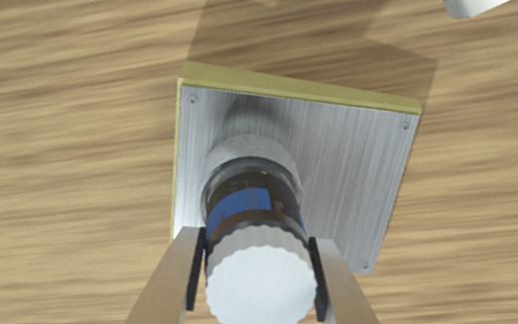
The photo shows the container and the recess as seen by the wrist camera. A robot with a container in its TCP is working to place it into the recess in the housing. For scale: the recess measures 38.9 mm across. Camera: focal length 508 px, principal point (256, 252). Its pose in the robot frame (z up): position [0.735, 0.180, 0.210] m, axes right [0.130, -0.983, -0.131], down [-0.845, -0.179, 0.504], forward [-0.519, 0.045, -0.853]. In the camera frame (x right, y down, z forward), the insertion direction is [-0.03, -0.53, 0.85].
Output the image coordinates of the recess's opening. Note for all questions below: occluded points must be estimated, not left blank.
(250, 207)

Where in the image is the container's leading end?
(251, 206)

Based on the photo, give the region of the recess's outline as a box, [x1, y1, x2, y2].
[204, 164, 296, 246]

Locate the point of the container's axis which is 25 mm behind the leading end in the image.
(255, 238)

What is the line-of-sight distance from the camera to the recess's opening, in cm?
21.6 cm

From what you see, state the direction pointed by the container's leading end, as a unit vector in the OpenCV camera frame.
[-0.06, -0.54, 0.84]

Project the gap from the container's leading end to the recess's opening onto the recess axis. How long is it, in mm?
9.5 mm

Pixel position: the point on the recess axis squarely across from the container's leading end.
(250, 217)

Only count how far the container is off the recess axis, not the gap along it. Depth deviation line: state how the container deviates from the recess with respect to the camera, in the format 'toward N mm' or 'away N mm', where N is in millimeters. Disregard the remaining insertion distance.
toward 5.2 mm

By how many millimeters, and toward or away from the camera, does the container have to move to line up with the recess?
5.2 mm away from the camera.

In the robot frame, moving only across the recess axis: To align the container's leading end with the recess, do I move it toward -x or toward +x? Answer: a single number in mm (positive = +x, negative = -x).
-5.3

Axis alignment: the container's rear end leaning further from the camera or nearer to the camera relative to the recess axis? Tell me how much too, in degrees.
Further, 1.0°

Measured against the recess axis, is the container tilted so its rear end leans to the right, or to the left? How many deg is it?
Right, 1.8°

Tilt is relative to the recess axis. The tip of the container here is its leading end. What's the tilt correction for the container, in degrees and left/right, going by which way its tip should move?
1.8° right

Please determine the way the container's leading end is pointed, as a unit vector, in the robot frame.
[0.01, 0.19, -0.98]

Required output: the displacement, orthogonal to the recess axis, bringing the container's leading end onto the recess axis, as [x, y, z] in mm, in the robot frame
[-5.3, -0.2, 0.0]
